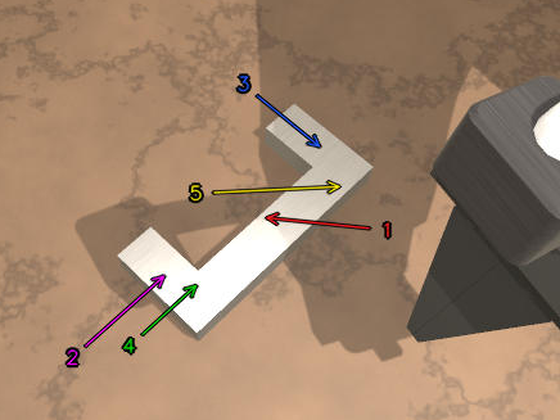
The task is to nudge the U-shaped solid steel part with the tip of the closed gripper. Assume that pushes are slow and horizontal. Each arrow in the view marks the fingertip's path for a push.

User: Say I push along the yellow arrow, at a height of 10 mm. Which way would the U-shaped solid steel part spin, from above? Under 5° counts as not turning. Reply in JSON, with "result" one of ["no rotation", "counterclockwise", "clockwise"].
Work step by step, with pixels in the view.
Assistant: The push goes from (213, 192) to (338, 186).
In the view, it goes mostly right.
The center of mass is at (258, 225).
The push's line passes above the center of mass.
Pushing right, above the center of mass, turns it clockwise.
Answer: {"result": "clockwise"}
